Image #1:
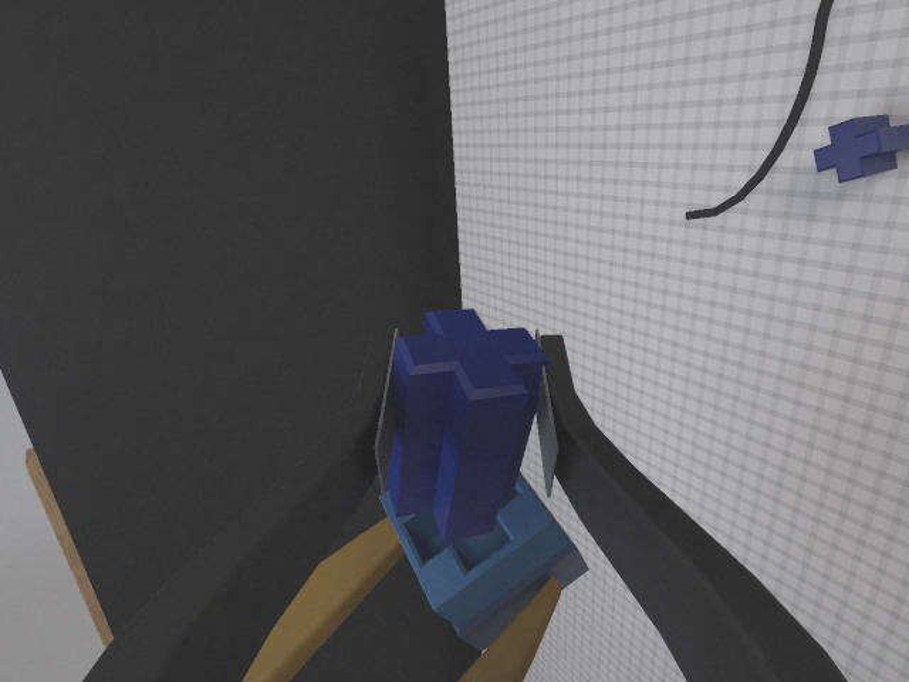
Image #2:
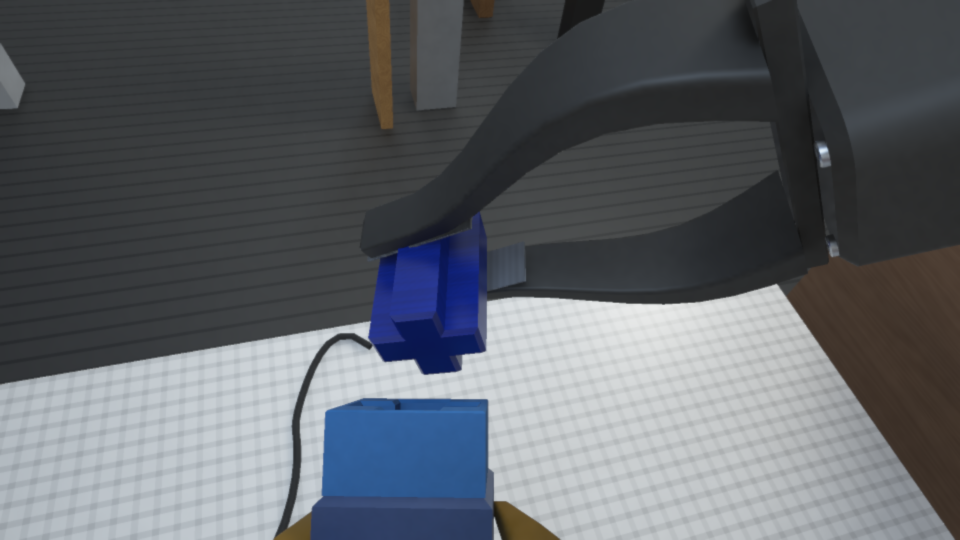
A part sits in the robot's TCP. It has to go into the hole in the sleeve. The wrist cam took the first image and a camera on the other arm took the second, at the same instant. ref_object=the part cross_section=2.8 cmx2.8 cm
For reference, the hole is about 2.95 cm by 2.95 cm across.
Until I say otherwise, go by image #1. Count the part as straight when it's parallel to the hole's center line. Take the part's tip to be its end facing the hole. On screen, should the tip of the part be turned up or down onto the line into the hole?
up
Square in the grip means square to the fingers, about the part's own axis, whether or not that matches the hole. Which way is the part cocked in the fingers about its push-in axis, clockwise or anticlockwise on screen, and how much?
anticlockwise, 19°
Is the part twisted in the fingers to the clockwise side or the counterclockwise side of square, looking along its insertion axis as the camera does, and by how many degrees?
the counterclockwise side, 19 degrees
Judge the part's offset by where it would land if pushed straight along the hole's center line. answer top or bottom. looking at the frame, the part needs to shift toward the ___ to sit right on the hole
top
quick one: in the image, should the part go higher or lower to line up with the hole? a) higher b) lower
a
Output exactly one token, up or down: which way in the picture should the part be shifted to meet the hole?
up
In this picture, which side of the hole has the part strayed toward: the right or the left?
It has strayed toward the right.
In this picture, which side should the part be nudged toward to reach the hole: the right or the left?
It should be nudged toward the left.
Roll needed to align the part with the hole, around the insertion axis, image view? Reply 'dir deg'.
ccw 9
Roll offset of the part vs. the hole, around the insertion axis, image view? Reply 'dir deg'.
cw 9
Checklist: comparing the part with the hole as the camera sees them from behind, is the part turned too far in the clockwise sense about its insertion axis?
Yes
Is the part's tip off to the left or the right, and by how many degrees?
The left, 26°
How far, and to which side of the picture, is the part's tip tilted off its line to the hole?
26° to the left
